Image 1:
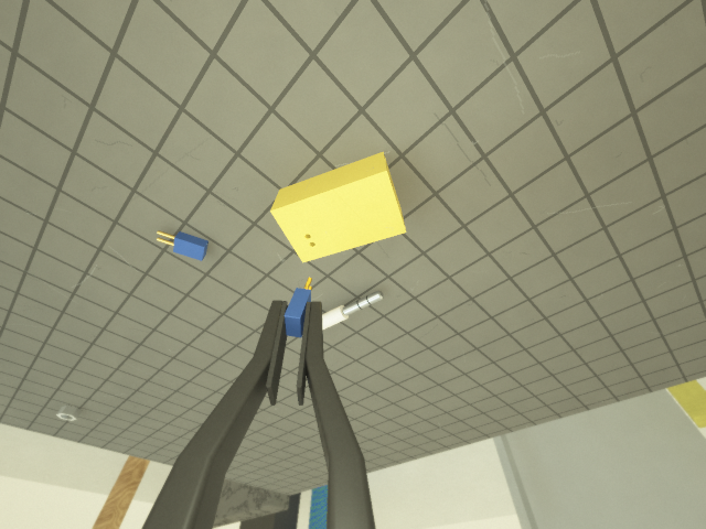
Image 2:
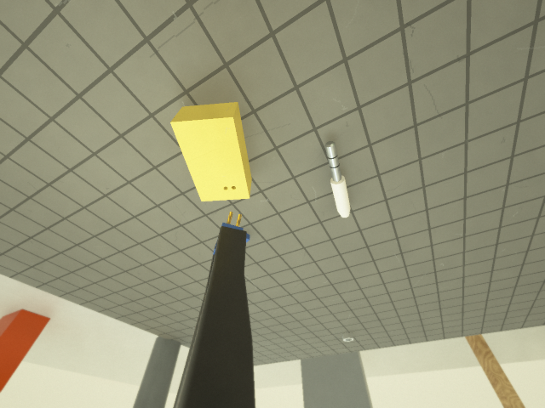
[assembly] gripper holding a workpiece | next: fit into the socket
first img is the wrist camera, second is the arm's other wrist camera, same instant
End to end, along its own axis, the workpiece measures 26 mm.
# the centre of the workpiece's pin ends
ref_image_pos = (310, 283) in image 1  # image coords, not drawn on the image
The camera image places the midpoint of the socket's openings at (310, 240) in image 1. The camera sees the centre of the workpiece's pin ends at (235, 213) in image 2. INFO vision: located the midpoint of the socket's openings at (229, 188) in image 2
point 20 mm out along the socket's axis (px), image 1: (304, 267)
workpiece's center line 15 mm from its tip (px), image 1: (300, 307)
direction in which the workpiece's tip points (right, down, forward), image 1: [0.14, -0.59, 0.80]
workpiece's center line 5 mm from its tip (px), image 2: (233, 221)
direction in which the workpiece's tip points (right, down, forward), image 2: [0.10, -0.75, 0.65]
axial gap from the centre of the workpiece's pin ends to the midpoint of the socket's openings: 23.3 mm
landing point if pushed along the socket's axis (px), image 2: (240, 187)
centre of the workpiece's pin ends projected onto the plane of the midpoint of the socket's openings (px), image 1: (315, 251)
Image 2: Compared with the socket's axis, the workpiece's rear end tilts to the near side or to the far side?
far side
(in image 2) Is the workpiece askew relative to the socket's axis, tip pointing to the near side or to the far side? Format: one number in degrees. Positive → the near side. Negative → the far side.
7
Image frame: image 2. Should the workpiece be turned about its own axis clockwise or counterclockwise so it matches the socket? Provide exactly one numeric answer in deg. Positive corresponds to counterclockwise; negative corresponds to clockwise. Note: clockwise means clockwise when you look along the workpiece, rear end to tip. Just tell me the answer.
24
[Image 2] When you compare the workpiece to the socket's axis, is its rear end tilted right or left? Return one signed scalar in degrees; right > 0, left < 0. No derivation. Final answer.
-4
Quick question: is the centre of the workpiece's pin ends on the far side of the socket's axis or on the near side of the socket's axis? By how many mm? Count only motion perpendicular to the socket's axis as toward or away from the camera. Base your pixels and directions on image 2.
2.1 mm to the near side
